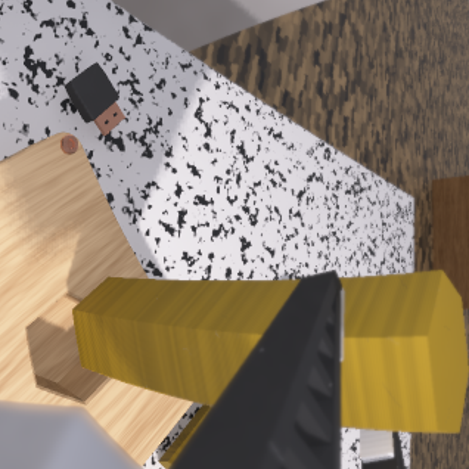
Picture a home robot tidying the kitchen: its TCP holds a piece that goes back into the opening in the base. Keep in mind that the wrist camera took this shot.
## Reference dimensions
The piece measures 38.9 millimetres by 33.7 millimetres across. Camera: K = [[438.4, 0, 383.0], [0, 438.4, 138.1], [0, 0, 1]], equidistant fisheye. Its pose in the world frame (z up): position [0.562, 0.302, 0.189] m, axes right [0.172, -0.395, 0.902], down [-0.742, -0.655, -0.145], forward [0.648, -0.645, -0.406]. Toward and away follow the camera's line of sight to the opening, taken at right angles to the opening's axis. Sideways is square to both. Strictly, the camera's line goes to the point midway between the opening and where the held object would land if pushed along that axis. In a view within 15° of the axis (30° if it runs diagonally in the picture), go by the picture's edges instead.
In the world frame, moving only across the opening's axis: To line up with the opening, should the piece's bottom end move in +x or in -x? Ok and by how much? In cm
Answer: -x, 1.29 cm
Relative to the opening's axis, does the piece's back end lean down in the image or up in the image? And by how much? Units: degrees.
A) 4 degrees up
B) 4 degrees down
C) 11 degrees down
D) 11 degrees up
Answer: A
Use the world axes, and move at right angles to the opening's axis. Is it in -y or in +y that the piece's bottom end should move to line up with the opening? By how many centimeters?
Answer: +y, 0.76 cm
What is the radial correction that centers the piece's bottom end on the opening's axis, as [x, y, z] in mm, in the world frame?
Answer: [-12.9, 7.6, 0.0]
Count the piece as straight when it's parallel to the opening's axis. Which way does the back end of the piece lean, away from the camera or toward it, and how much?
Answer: Away from the camera, 3 degrees.
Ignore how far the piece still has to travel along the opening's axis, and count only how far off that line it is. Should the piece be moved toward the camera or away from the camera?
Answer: toward the camera
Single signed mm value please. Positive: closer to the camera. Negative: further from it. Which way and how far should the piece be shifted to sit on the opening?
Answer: 8.7
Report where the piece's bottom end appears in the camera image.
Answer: (115, 330)
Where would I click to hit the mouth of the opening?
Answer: (75, 349)
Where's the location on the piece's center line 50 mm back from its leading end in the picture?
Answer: (215, 347)
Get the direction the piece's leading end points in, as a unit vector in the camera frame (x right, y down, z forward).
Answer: [-0.93, 0.17, 0.32]
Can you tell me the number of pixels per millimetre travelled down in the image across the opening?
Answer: 2.7
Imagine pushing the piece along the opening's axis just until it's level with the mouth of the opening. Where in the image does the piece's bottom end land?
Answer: (104, 327)
